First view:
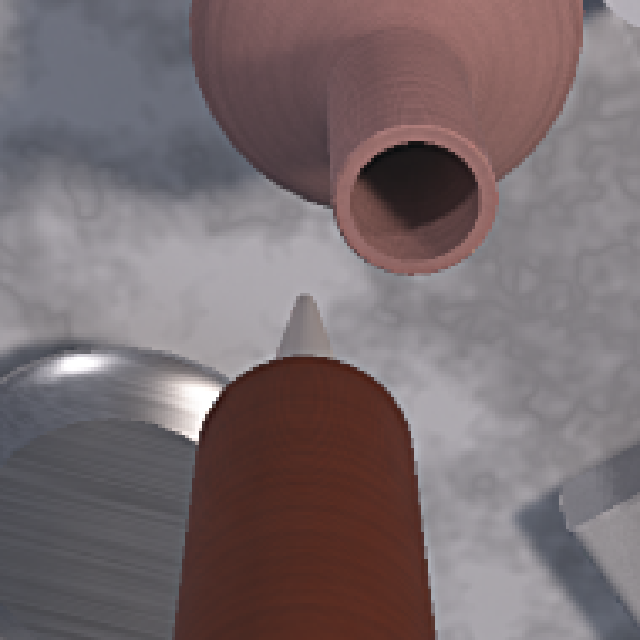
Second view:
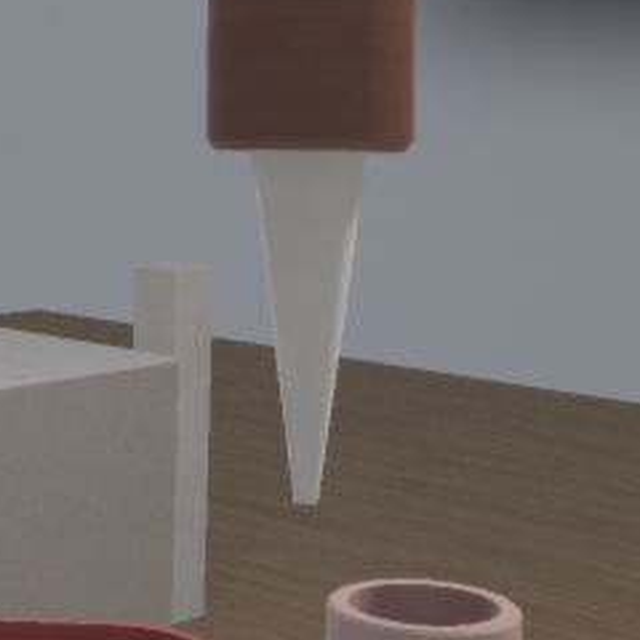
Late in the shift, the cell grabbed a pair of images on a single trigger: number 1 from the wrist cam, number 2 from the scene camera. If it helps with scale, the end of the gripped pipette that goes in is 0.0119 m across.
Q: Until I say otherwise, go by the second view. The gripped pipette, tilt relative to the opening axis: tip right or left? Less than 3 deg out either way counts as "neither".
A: neither

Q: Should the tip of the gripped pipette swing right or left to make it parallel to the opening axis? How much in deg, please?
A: left, 1 deg

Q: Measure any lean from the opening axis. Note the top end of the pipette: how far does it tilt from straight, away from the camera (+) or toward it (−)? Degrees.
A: 4°

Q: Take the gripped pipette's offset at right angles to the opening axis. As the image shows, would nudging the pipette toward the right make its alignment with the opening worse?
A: No

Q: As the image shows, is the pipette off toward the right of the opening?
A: No

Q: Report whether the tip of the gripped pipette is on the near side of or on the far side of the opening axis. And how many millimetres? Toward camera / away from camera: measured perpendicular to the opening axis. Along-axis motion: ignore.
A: near side, 9.3 mm

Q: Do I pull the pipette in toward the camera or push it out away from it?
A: Push it out away from the camera, 9.3 mm.
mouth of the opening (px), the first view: (415, 202)
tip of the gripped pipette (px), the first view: (305, 303)
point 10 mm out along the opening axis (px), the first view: (421, 237)
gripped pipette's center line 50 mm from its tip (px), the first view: (304, 526)
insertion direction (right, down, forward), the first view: [0.00, -0.32, 0.95]
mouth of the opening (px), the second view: (423, 604)
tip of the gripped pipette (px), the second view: (305, 501)
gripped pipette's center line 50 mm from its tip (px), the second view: (310, 13)
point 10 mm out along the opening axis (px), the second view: (427, 511)
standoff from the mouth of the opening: 12.4 mm
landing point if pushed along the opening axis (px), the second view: (302, 621)
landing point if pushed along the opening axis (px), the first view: (304, 257)
